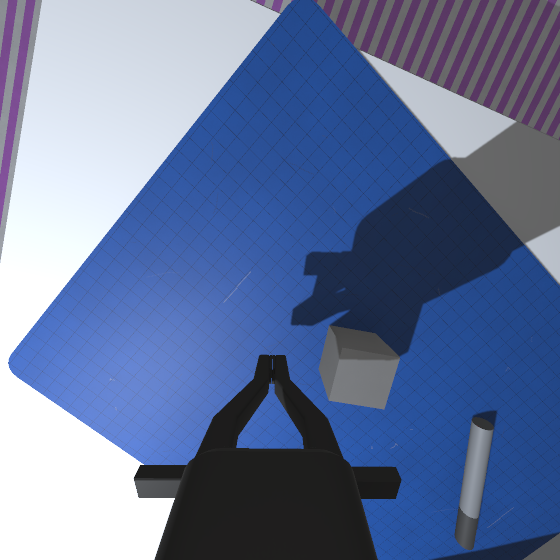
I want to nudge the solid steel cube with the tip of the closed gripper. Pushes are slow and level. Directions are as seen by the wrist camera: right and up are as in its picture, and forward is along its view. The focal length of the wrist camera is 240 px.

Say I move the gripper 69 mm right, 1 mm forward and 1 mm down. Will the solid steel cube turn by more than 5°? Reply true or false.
true

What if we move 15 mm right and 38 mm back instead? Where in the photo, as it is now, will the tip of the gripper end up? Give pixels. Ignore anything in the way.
(295, 385)

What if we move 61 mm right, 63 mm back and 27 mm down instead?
(395, 462)
